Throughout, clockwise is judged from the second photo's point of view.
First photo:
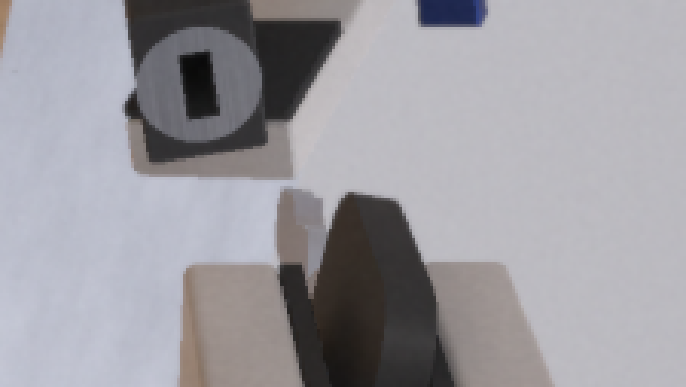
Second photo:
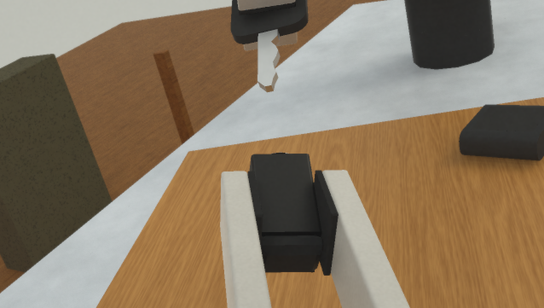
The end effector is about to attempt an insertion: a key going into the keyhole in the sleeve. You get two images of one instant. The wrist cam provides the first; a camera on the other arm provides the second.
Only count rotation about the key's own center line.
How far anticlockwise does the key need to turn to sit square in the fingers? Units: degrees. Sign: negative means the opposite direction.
-10.3

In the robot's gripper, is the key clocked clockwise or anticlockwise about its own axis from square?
anticlockwise
